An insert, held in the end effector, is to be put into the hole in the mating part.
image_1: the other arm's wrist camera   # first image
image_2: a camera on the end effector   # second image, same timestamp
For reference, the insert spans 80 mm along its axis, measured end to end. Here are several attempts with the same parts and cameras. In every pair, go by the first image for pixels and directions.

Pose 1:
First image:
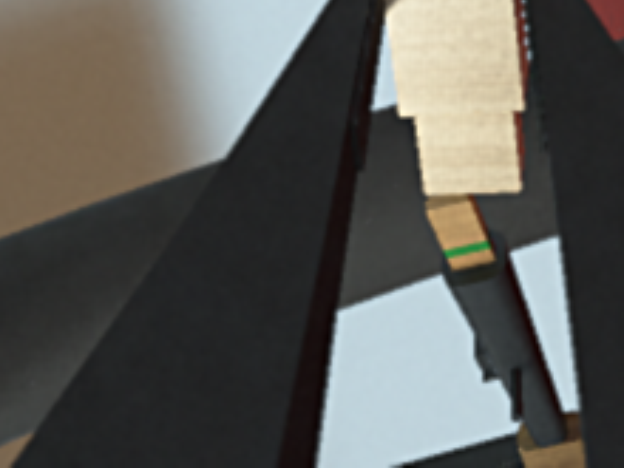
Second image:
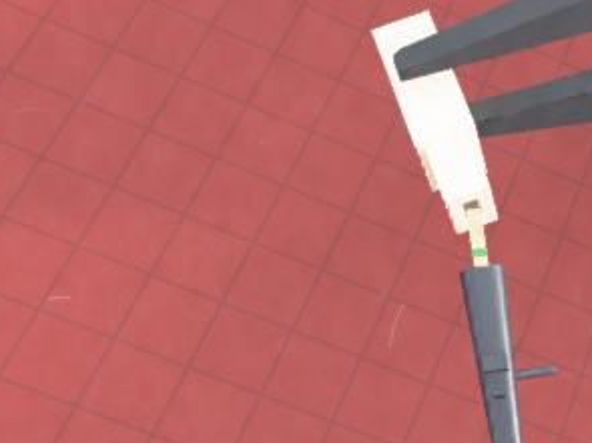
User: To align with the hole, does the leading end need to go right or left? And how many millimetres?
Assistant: 4 mm right

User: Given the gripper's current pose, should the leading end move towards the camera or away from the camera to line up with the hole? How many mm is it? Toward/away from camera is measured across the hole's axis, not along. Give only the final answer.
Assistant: 1 mm towards

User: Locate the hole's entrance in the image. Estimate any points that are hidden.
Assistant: x=476, y=174

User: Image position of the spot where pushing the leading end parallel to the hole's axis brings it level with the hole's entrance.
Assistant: x=445, y=175

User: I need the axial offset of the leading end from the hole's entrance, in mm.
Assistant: 3

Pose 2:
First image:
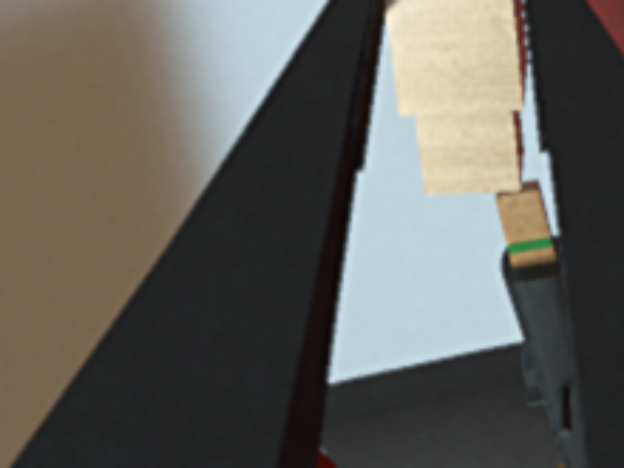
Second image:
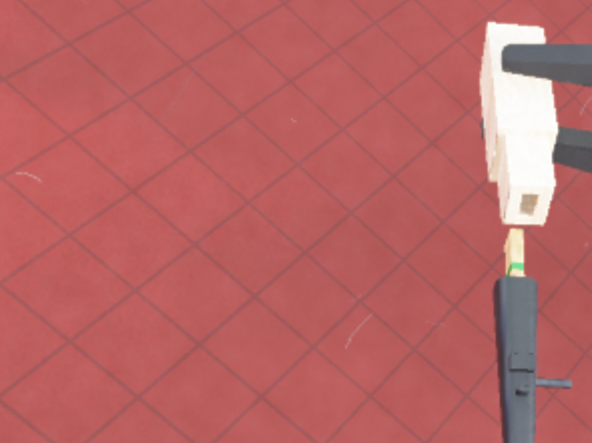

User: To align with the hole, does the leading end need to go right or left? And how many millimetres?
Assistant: 5 mm left

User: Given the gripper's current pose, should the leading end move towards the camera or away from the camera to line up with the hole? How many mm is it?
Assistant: 2 mm towards

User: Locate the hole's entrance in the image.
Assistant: x=476, y=174

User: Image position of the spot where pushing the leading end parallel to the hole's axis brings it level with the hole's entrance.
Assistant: x=513, y=162

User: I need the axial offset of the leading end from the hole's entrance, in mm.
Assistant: 4

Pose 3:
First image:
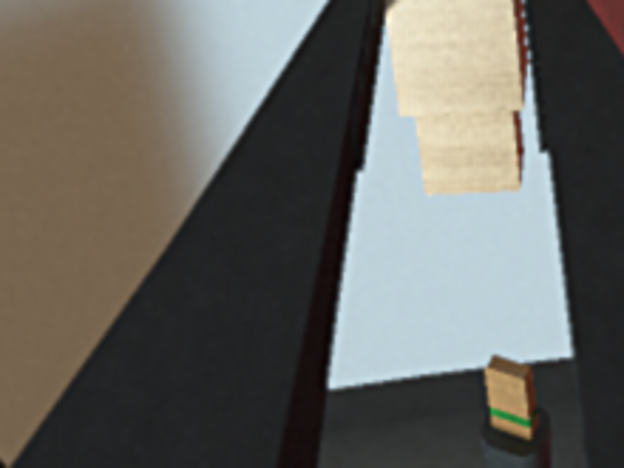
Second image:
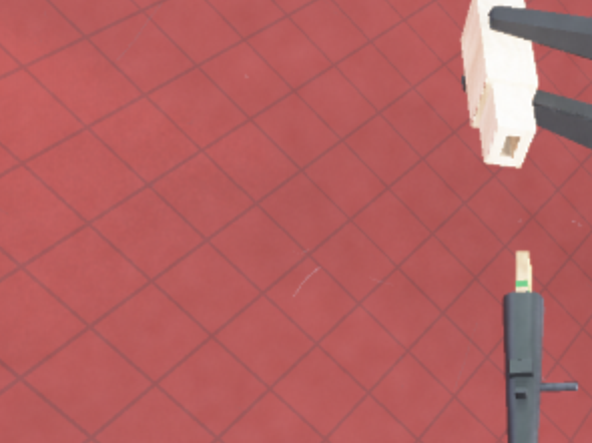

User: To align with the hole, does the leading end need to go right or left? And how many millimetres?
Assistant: 1 mm left

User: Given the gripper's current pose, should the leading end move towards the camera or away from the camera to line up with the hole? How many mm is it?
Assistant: 0 mm

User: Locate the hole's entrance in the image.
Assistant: x=476, y=174

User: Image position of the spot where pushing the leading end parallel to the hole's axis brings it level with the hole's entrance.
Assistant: x=486, y=174

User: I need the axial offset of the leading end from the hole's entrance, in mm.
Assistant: 29
